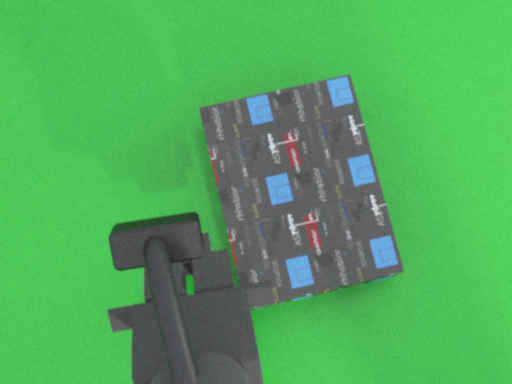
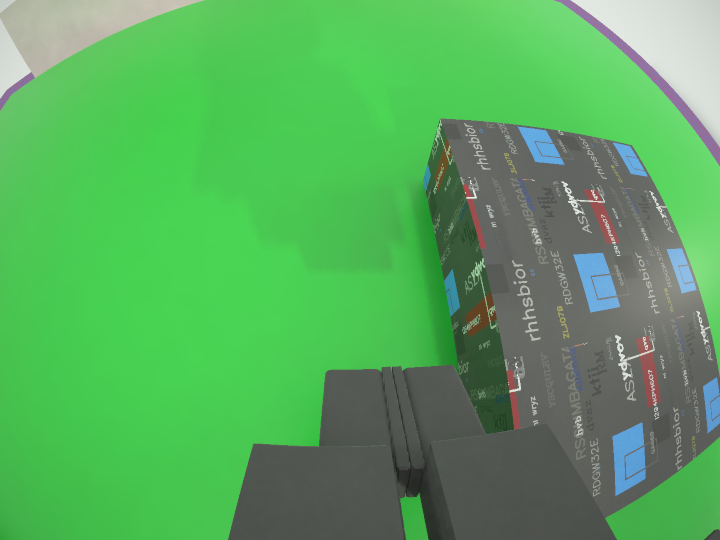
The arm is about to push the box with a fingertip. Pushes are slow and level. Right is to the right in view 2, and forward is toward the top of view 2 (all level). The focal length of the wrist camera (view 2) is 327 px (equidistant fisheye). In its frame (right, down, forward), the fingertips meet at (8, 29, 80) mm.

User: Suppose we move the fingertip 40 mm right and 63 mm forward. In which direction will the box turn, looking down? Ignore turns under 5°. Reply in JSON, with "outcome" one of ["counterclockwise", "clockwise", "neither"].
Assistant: {"outcome": "clockwise"}
